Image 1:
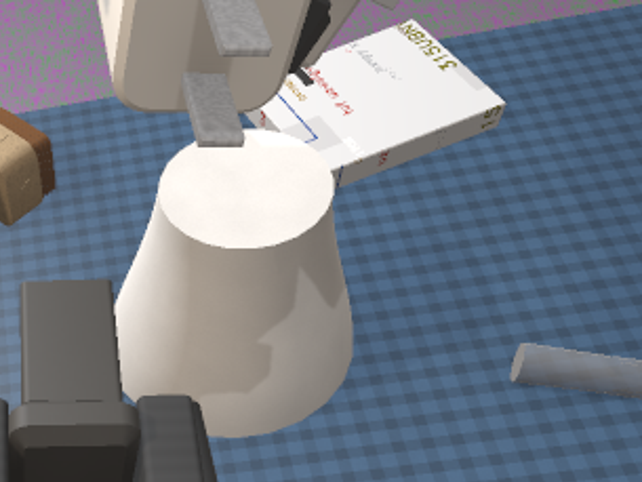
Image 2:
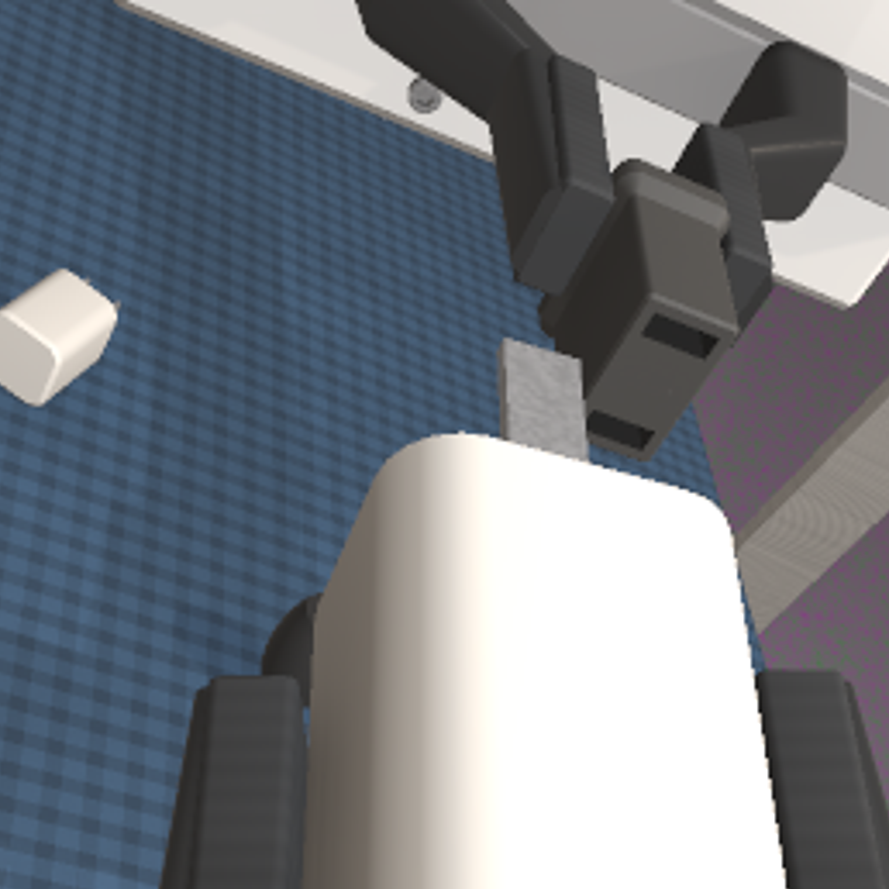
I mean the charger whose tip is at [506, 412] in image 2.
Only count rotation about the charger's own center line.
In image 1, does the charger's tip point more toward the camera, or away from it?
toward

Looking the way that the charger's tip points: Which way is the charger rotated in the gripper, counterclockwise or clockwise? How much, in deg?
20.3° clockwise

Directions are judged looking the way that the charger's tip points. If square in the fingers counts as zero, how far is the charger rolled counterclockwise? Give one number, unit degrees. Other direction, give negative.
-20.3

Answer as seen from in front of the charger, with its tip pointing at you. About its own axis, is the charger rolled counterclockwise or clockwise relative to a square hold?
counterclockwise
